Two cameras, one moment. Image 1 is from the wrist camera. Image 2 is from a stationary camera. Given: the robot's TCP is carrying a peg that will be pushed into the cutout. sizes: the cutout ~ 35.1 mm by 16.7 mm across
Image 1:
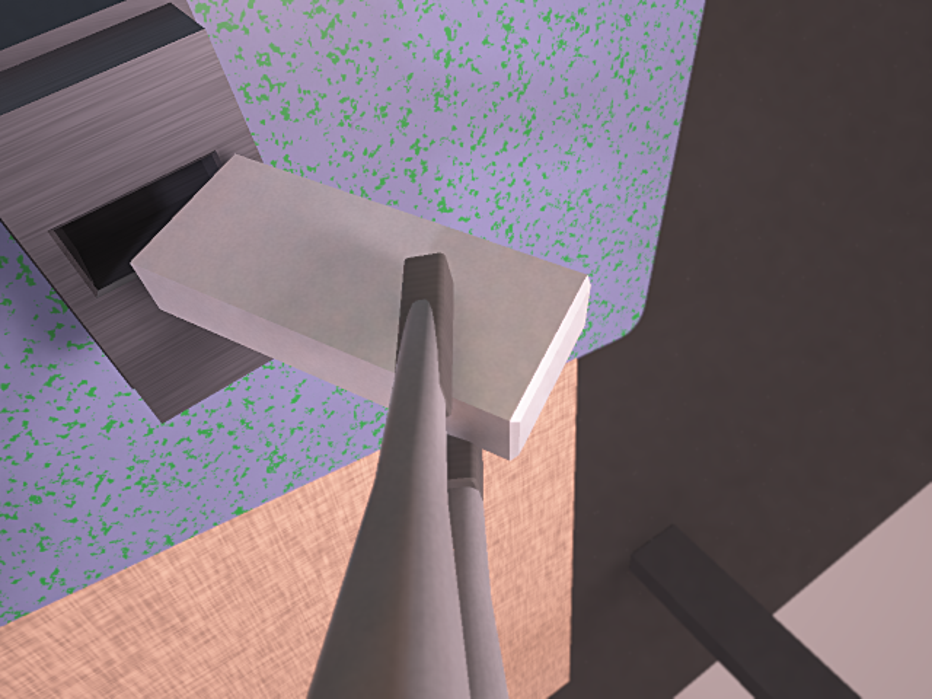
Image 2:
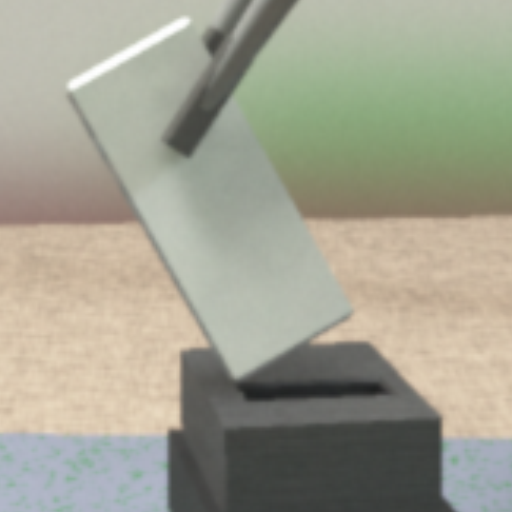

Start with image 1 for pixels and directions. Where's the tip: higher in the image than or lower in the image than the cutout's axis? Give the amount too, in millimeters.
2.5 mm higher
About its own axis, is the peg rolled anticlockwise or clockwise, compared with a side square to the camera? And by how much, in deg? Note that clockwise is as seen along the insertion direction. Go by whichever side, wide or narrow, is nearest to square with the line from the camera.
31 degrees clockwise
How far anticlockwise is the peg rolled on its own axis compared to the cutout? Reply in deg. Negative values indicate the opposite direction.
2
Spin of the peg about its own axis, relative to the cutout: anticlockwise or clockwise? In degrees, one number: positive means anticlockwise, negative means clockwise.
2
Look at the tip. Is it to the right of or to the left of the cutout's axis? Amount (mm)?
5.4 mm right
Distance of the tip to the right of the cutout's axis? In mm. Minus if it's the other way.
5.4
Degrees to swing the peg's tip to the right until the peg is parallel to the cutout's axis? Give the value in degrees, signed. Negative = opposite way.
29
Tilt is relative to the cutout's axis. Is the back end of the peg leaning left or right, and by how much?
Right, 29°
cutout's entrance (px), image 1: (155, 225)
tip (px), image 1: (193, 228)
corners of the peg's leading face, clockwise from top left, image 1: (228, 160), (245, 201), (156, 299), (131, 260)
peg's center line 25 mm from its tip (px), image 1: (292, 267)
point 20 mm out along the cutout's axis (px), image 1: (184, 267)
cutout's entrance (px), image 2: (315, 389)
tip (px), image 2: (292, 349)
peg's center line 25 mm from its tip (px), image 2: (241, 259)
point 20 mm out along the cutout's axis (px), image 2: (315, 308)
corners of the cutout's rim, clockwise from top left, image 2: (238, 384), (378, 377), (393, 394), (249, 400)
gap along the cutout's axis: 10.6 mm
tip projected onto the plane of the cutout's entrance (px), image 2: (292, 391)
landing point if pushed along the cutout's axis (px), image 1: (177, 207)
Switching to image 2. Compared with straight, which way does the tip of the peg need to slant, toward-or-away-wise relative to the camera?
Away from the camera
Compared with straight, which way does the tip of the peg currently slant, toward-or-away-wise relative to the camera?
Toward the camera
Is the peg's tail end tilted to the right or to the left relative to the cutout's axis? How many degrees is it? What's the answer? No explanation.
29 degrees left
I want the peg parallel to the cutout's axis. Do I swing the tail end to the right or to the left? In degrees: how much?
29 degrees right
